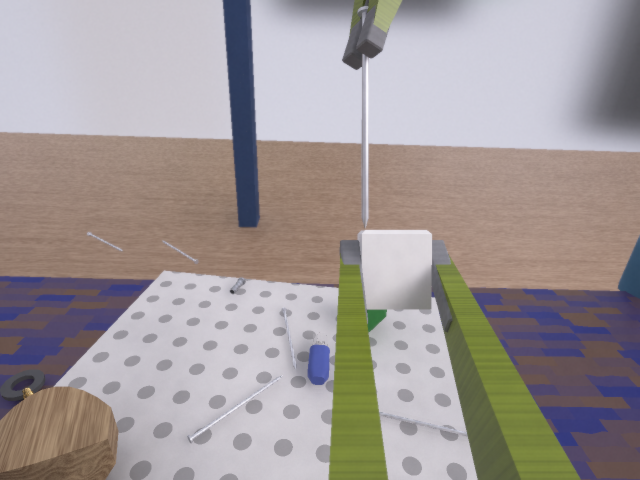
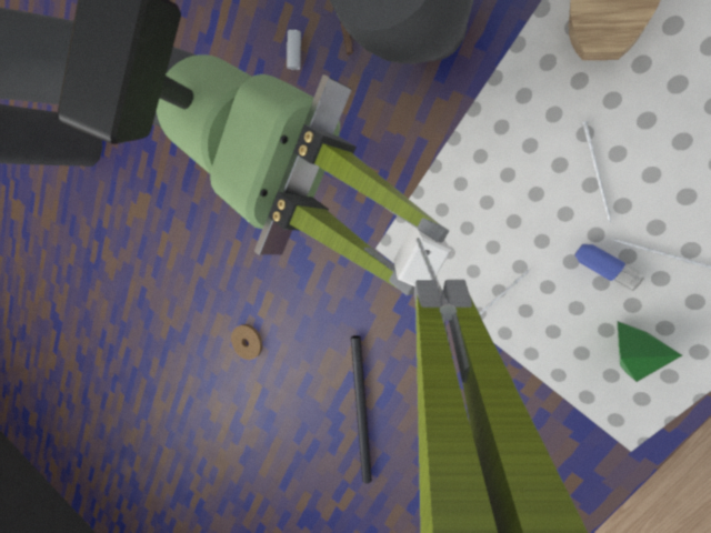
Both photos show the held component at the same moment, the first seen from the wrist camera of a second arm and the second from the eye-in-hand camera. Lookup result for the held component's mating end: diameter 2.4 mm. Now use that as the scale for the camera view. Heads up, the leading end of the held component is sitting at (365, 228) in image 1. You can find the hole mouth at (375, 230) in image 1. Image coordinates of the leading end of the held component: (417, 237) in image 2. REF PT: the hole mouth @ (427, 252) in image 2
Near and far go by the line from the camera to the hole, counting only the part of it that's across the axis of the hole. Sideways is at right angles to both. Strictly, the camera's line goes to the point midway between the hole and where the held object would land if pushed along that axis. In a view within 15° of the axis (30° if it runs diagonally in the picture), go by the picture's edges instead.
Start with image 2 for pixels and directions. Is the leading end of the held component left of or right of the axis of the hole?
left
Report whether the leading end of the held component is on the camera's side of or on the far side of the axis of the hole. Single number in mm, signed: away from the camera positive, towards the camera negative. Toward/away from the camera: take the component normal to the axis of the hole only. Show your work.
Image 2: leading end at (417, 237), hole at (427, 252)
Image 1: leading end at (365, 228), hole at (375, 230)
Let g be the gap along the axis, d the offset away from image 2's camera, and s the offset to the right in image 2
s ≈ -1.7 mm
In image 2 it looks -8.3 mm out along the axis: 0.37 g + 0.93 d + 0.01 s = -8.3
In image 1 it looks 0.7 mm out along the axis: 1.0 g - 0.01 d - 0.01 s = 0.7
Solving: g = 0.6 mm, d = -9.1 mm
Final answer: -9.1
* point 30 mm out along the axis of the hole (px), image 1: (375, 147)
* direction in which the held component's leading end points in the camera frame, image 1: [0.00, 1.00, 0.01]
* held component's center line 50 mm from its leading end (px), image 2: (435, 280)
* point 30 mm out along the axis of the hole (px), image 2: (438, 277)
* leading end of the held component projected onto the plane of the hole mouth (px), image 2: (417, 237)
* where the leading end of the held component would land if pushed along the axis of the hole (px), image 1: (365, 229)
